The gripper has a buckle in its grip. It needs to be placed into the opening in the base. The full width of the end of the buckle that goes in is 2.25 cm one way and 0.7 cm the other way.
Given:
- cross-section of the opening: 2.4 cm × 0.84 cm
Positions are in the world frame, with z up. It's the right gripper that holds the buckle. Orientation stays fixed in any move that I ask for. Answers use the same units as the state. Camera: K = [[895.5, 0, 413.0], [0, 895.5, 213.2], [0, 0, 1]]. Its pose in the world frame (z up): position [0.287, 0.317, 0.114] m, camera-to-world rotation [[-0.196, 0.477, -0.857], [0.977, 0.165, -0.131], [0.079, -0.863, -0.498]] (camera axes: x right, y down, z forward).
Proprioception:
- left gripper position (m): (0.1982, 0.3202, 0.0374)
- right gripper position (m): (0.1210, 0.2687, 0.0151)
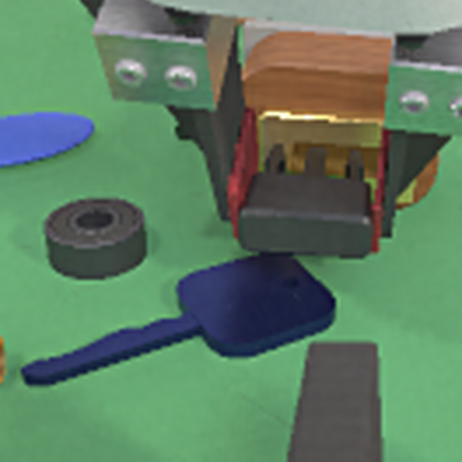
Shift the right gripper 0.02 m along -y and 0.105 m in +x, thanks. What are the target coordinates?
(0.2260, 0.2487, 0.0151)
